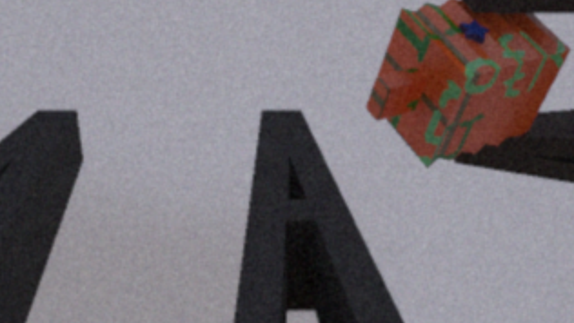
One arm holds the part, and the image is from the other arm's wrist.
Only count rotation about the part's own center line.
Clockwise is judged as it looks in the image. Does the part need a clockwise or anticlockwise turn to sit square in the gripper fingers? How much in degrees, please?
Anticlockwise, 19°
